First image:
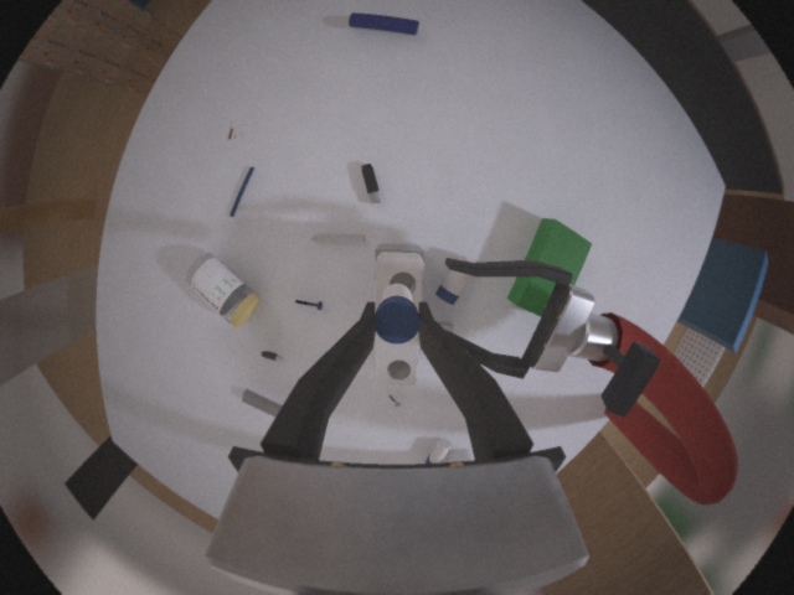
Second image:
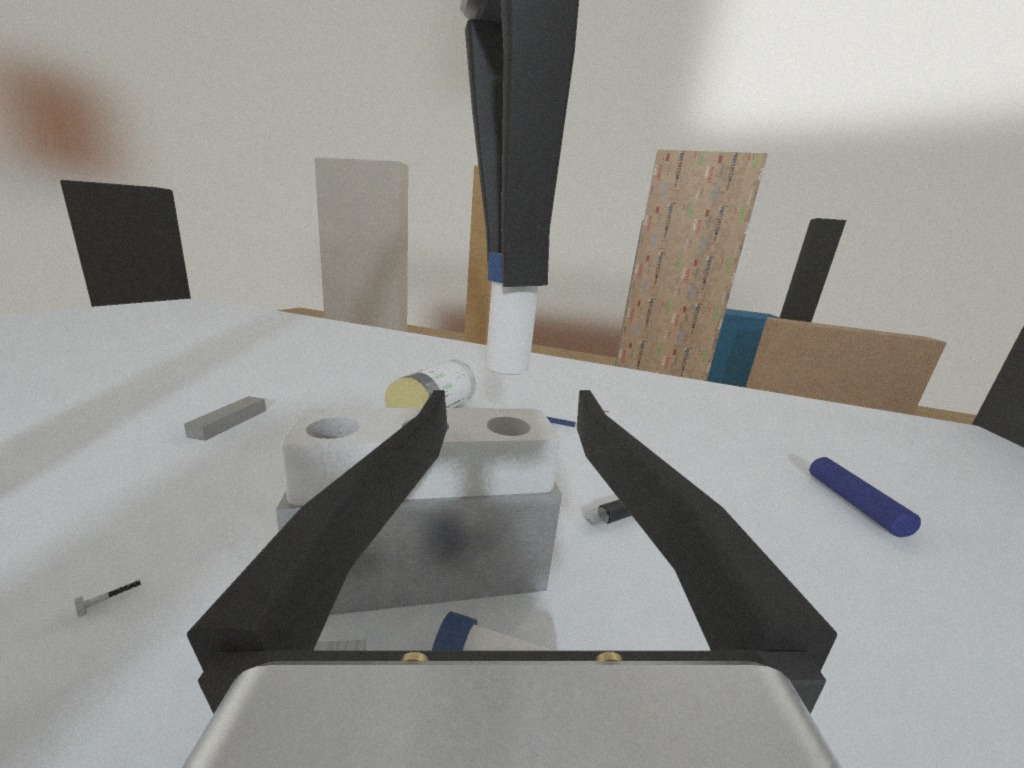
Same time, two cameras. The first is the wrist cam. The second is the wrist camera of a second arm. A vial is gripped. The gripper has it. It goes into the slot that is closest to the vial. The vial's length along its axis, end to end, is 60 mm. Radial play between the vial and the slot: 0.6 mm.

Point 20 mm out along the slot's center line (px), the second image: (512, 393)
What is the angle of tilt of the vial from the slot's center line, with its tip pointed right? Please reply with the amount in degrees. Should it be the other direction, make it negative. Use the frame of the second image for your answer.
0
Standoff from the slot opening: 3.2 cm
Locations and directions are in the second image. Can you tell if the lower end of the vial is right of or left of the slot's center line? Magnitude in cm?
Left, 0.4 cm
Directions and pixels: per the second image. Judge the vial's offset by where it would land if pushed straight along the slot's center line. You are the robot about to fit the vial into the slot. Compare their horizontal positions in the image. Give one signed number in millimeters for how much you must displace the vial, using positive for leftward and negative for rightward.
-4 mm
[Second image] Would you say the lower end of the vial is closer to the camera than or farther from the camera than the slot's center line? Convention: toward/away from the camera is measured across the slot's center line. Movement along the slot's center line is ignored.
Farther
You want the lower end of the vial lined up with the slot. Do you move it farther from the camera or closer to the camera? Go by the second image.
Closer
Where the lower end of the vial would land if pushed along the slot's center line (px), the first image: (397, 287)
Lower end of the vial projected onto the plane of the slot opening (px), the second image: (502, 421)
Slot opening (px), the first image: (402, 285)
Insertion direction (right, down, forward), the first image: [0.00, -0.28, 0.96]
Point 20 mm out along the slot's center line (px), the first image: (403, 290)
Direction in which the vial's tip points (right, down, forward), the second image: [-0.09, 0.94, 0.32]
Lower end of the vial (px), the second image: (507, 368)
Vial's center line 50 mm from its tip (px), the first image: (397, 318)
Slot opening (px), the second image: (508, 425)
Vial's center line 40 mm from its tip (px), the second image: (514, 295)
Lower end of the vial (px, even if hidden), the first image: (397, 297)
